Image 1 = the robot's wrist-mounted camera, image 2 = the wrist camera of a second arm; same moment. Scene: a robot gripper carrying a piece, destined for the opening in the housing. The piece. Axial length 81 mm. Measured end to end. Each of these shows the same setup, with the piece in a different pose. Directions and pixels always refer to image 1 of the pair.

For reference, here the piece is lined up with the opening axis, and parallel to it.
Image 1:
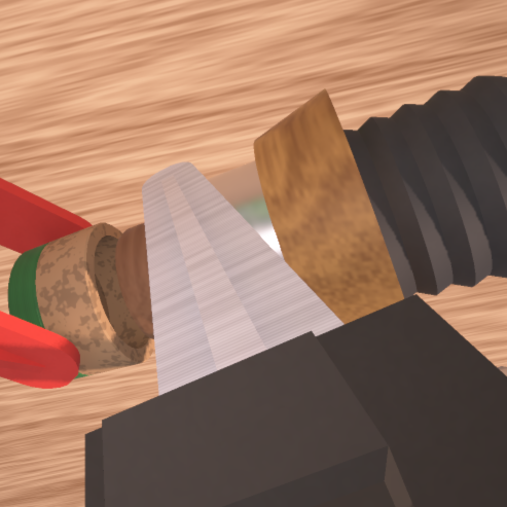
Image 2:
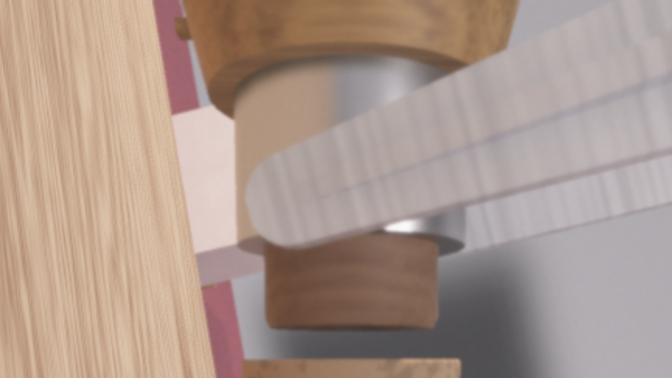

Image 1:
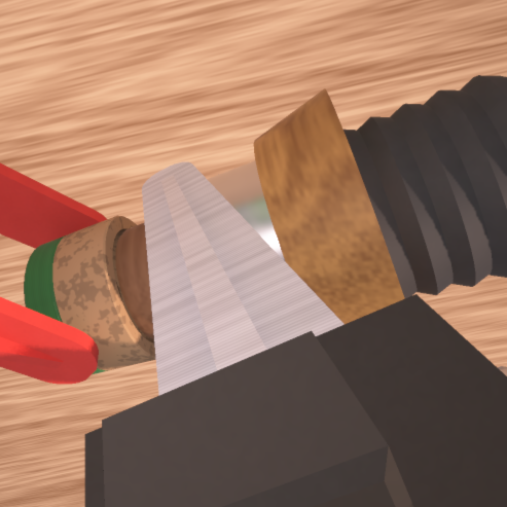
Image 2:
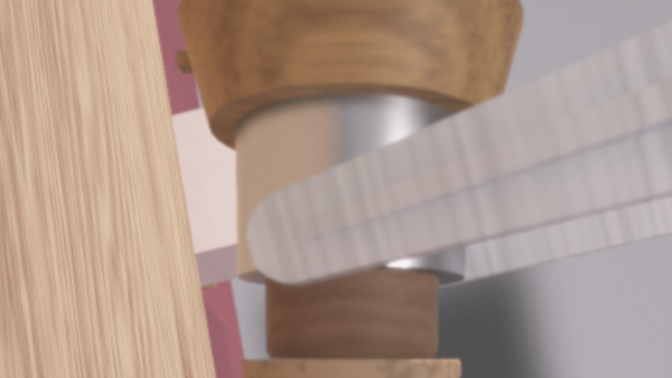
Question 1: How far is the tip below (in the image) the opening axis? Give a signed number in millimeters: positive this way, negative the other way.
0

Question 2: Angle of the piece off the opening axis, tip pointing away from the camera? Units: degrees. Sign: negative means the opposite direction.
0

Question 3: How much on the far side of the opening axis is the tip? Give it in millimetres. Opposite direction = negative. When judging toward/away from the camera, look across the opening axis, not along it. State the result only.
0

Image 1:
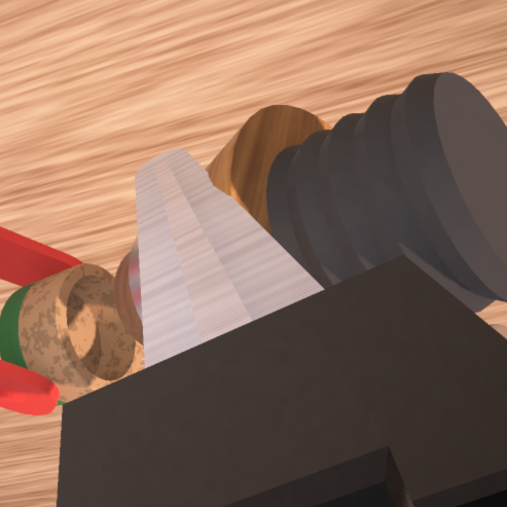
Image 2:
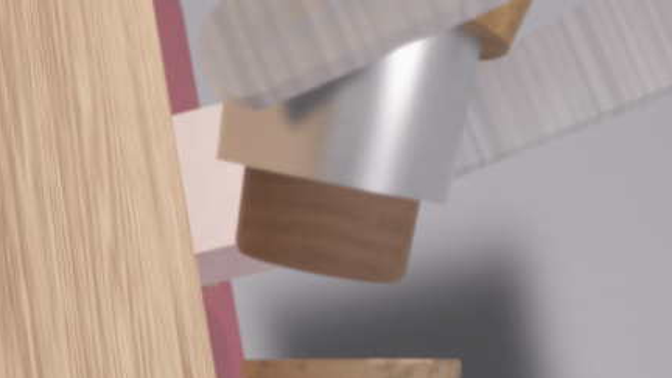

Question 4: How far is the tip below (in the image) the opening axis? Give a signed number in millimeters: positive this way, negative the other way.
-3

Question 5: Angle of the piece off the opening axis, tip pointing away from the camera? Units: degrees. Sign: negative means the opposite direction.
17

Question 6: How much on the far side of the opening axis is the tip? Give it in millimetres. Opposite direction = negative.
5

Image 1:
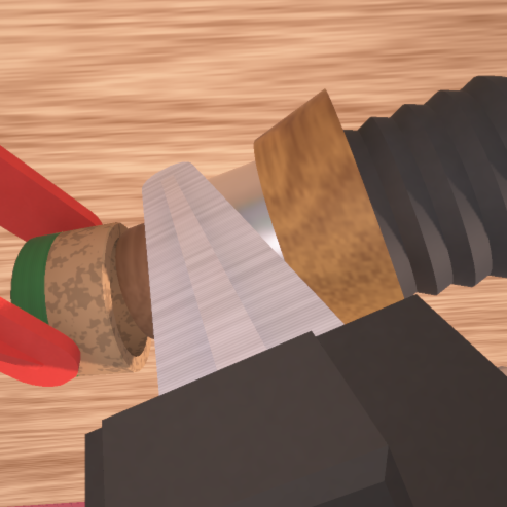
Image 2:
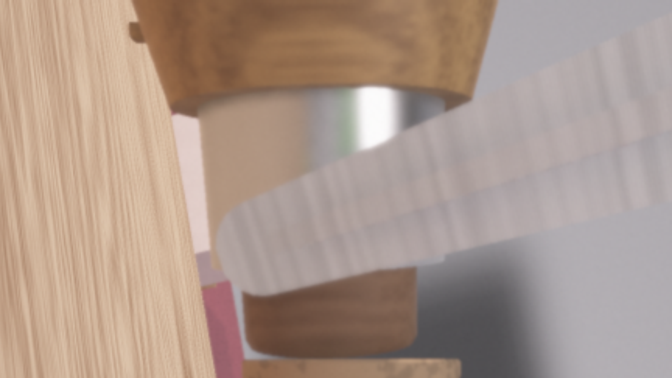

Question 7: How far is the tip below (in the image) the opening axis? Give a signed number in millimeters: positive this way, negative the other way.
-2

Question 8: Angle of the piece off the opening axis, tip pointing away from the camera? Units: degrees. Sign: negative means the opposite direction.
7

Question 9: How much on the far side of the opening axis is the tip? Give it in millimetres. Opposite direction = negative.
3

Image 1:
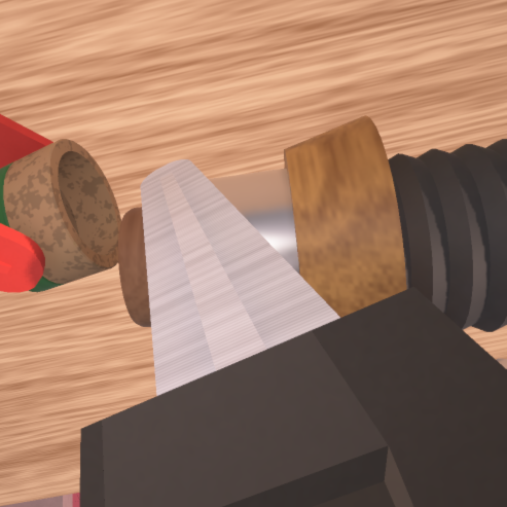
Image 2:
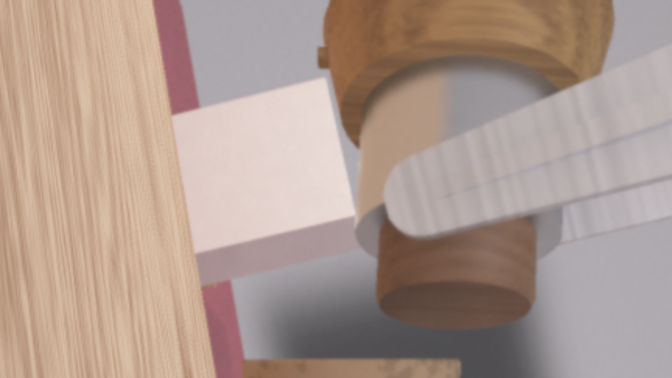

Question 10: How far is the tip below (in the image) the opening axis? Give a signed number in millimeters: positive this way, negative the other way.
20

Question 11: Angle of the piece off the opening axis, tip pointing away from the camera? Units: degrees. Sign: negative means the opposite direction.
-6

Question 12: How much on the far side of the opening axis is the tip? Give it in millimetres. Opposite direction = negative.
-9

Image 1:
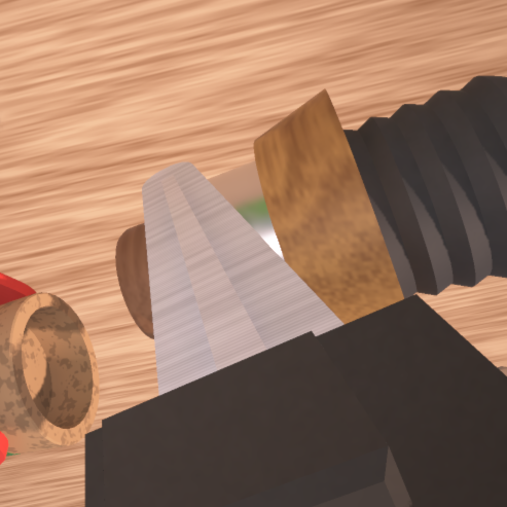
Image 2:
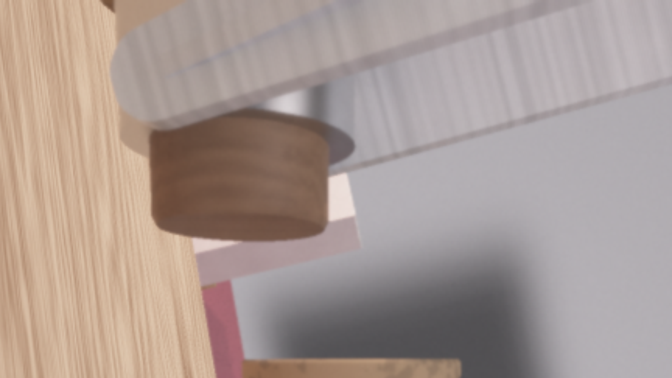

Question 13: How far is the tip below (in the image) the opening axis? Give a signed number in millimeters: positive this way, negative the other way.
-14

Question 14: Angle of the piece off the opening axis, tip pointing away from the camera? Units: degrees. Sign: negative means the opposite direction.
0

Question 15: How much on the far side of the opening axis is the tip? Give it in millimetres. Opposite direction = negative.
13
